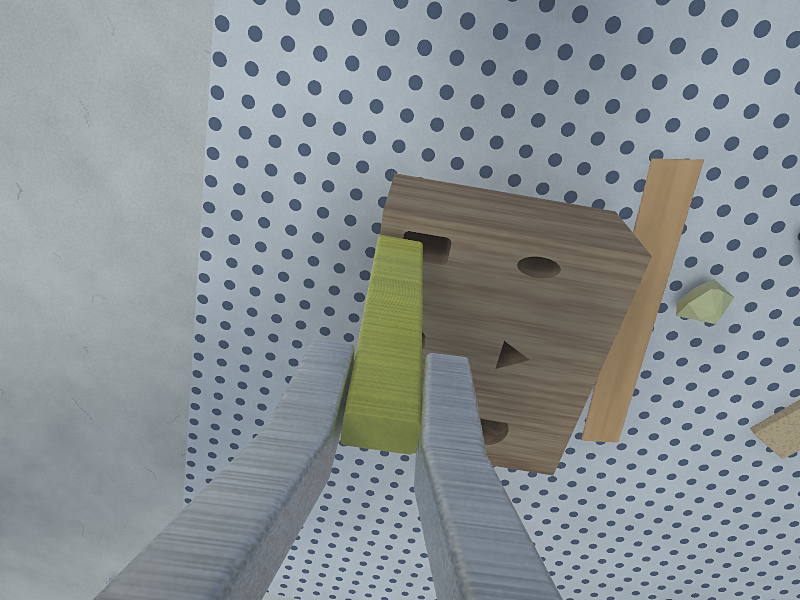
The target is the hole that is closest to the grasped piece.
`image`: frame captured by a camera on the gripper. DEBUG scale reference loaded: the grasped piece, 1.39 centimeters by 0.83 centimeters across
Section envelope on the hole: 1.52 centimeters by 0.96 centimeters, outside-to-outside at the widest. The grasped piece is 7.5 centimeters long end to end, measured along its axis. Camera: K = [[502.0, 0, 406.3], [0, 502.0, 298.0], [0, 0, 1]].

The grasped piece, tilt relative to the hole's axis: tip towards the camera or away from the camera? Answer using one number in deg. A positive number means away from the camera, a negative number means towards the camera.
-1
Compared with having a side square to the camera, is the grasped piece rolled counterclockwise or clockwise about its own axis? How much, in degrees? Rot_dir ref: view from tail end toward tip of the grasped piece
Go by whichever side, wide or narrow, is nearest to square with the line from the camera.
4° clockwise
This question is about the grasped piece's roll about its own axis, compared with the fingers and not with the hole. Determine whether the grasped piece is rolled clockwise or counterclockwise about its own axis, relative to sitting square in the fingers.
Clockwise
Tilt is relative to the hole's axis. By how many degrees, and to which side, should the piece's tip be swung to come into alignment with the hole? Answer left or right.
2 degrees, right
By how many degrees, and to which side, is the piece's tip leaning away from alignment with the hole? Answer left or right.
2 degrees, left
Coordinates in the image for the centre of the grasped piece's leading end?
x=398, y=250
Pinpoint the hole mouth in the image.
x=425, y=248
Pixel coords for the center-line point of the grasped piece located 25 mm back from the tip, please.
x=394, y=292
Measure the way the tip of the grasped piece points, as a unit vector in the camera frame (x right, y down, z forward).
[0.03, -0.52, 0.85]
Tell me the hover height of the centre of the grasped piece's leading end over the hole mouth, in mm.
5
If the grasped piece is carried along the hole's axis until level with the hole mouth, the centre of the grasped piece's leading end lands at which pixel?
x=400, y=244
